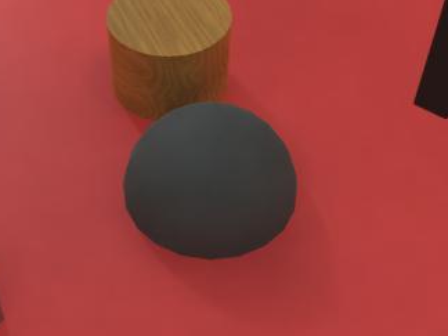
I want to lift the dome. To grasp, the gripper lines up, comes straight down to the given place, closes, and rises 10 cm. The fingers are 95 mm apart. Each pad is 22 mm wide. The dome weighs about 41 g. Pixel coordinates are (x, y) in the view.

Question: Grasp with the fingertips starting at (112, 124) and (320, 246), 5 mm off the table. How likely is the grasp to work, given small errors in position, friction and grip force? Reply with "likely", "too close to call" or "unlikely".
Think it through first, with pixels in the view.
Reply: Way in: clear.
The fingers overlap it by 27 mm from their tips.
Width at the pads: 63 mm
Once gripped, the pads press on it about 15° from head-on.
Weight: about 41 g
Center of mass: (210, 166), 1 mm horizontally from the middle of where it's gripped
The pads can hold that.
Answer: likely
